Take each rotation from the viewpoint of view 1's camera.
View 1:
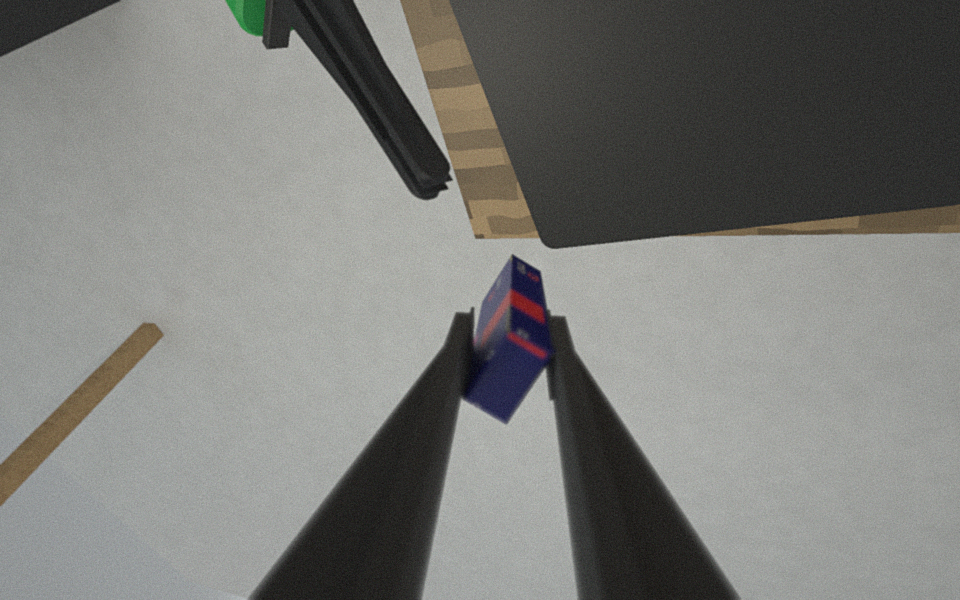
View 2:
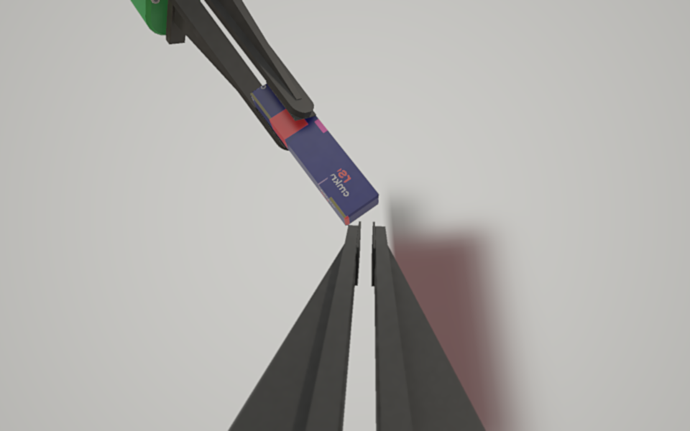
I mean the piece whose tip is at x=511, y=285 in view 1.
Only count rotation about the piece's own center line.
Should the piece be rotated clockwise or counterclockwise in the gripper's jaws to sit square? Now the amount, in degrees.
Counterclockwise, 30°
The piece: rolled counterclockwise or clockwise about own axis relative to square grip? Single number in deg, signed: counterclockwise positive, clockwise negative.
-30
